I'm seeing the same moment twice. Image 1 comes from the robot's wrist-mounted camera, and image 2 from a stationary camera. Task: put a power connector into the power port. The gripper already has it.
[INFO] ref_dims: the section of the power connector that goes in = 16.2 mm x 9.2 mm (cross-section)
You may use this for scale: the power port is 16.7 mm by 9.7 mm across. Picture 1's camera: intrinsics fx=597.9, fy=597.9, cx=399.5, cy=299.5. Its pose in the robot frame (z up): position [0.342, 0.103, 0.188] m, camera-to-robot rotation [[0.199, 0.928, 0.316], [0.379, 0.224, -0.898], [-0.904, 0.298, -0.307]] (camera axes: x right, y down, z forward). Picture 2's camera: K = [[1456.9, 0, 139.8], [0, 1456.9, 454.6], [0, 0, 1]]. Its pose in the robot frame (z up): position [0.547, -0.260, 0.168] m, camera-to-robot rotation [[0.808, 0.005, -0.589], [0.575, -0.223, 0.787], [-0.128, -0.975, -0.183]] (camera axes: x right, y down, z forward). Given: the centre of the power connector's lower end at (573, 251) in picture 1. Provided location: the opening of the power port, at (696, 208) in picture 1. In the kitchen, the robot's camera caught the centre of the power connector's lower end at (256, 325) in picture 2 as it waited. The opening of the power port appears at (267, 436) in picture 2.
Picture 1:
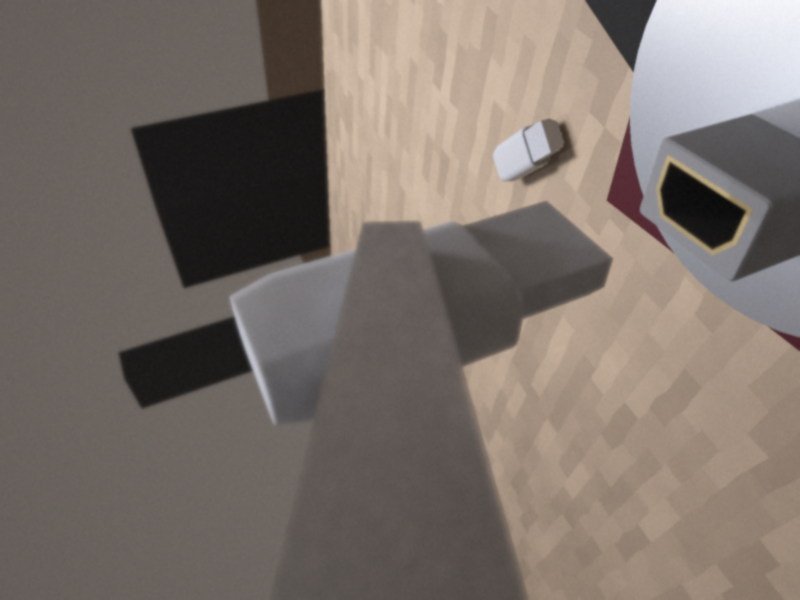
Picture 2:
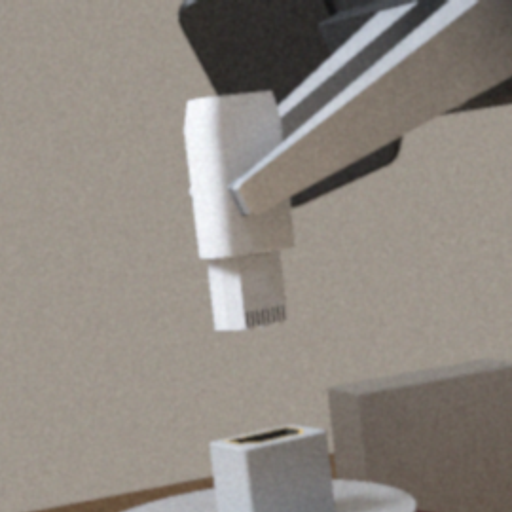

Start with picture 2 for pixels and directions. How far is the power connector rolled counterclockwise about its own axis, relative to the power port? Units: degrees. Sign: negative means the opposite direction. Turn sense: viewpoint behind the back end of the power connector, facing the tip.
0
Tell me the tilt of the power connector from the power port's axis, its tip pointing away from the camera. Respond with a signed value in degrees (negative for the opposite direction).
0
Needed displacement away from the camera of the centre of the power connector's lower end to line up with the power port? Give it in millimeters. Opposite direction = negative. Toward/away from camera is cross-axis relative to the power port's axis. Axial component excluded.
0
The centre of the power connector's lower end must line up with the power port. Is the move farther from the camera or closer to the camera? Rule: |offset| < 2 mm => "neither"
neither
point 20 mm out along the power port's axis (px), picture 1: (603, 239)
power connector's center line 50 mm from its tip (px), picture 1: (265, 354)
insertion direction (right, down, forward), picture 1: [0.90, -0.30, 0.31]
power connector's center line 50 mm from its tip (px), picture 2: (230, 104)
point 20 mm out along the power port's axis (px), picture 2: (258, 351)
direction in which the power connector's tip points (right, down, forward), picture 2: [0.13, 0.98, 0.18]
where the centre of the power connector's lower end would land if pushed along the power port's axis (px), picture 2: (268, 436)
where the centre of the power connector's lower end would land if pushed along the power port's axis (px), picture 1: (697, 209)
